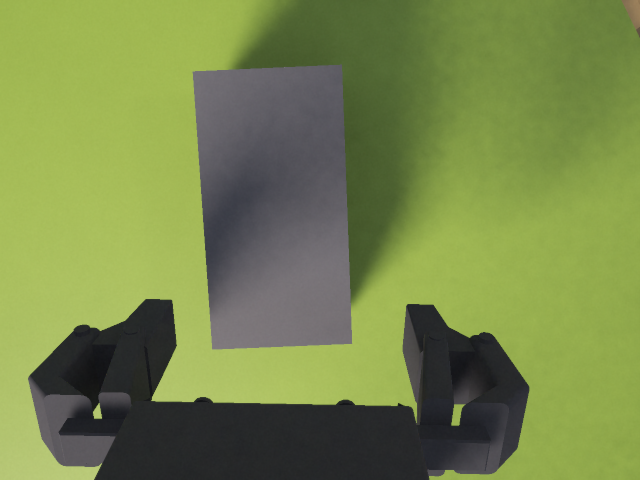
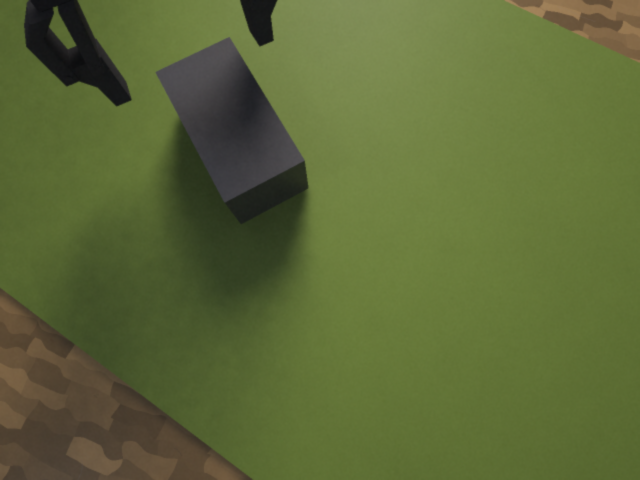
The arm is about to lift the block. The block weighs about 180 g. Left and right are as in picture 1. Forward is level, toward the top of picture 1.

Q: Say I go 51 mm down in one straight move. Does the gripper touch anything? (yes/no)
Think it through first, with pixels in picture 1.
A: Path of the gripper's tip: [289, 326] to [296, 293]
Height above the table: 42 mm to -9 mm
After 41 mm, a finger hits the table at [408, 321].
Answer: yes
